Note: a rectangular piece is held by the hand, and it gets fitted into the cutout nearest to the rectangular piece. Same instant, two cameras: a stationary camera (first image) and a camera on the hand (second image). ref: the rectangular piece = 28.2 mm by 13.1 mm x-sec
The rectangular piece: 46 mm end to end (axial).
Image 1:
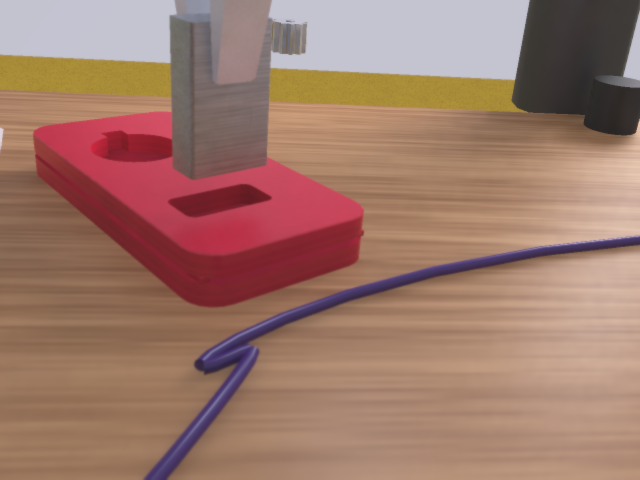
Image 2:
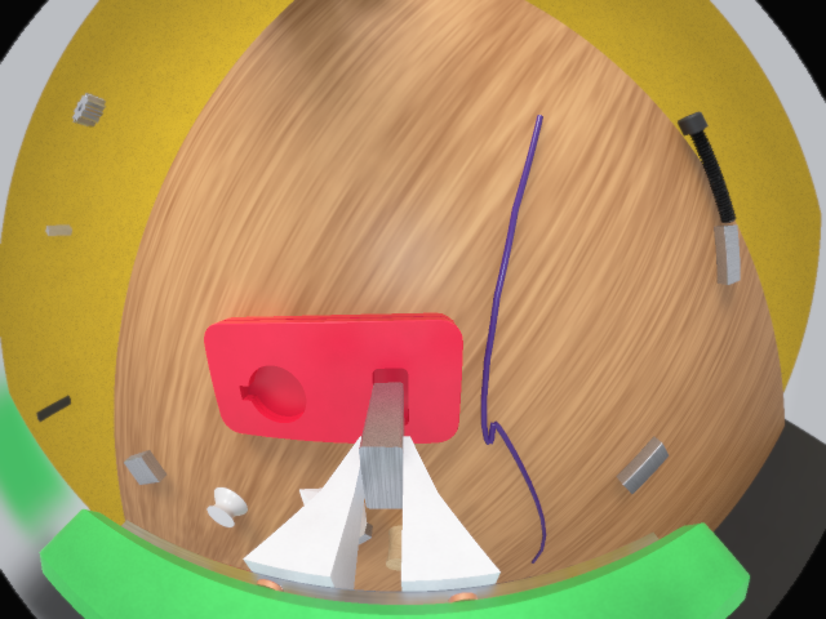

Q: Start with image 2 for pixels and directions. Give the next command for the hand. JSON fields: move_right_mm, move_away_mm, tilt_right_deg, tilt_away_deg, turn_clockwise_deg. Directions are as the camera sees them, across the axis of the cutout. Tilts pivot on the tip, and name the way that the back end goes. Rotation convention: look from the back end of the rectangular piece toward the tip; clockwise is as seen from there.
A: {"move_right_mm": 0.2, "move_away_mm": -0.1, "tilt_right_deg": 0, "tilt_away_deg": 0, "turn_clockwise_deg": 0}
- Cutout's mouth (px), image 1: (220, 199)
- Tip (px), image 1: (220, 166)
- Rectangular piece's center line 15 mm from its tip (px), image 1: (221, 120)
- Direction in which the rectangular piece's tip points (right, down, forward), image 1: [-0.07, 0.90, 0.43]
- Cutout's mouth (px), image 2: (391, 398)
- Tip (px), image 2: (389, 410)
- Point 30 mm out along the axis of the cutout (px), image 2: (387, 433)
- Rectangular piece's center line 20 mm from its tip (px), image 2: (387, 435)
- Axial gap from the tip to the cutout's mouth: 11.5 mm
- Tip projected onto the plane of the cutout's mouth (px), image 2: (390, 399)
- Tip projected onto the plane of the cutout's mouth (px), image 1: (220, 199)
